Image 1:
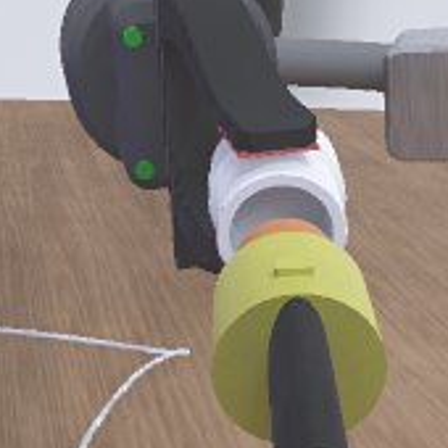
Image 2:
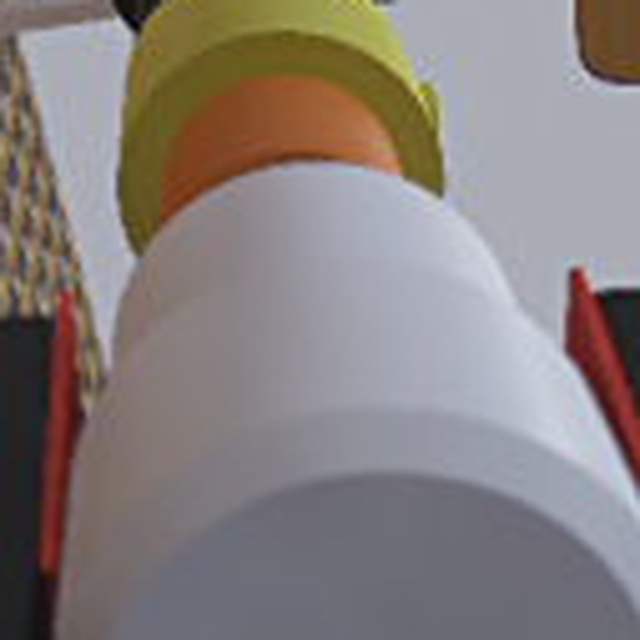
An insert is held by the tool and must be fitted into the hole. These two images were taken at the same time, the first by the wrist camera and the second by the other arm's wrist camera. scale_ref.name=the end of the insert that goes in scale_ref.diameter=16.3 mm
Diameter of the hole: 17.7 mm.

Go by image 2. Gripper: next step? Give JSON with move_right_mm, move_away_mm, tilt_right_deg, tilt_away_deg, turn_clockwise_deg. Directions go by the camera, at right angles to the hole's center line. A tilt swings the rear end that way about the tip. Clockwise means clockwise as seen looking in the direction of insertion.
{"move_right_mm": 0.4, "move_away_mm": 0.0, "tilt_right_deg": 0, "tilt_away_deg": 0, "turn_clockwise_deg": 0}
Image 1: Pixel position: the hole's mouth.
[281, 234]
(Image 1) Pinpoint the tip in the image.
[285, 263]
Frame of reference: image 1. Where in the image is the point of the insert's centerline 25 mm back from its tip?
[294, 339]
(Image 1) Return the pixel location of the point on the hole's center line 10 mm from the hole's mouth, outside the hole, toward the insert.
[284, 259]
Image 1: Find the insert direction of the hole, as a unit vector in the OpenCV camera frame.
[-0.01, -0.44, 0.90]
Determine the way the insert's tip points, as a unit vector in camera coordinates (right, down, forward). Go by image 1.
[-0.01, -0.43, 0.90]
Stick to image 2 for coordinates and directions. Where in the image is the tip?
[293, 270]
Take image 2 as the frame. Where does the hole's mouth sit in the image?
[313, 350]
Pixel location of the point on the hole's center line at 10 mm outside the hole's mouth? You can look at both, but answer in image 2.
[300, 276]
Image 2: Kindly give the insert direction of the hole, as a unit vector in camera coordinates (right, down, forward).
[0.00, 0.29, -0.96]
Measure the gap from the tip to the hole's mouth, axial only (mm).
11
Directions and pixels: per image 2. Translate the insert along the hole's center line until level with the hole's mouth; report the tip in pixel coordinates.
[306, 350]
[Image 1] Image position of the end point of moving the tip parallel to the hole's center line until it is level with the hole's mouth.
[281, 237]
